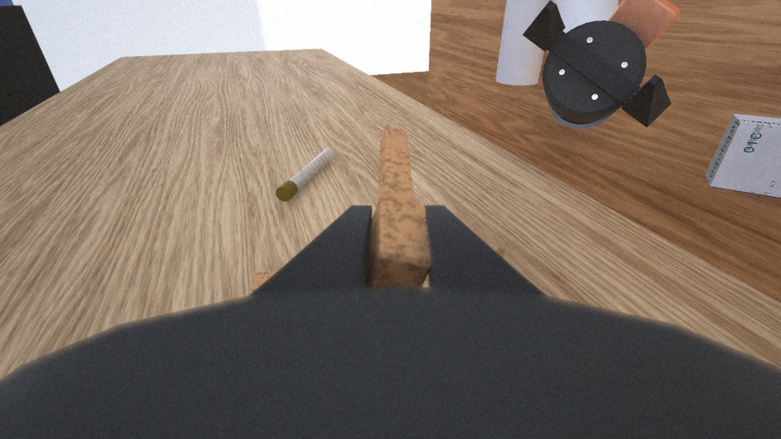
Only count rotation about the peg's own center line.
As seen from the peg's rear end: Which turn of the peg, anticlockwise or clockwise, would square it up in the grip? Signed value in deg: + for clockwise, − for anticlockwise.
-18
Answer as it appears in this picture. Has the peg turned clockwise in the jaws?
yes
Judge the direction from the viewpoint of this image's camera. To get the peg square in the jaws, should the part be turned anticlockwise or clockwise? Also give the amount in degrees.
18° anticlockwise
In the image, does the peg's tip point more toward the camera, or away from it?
away
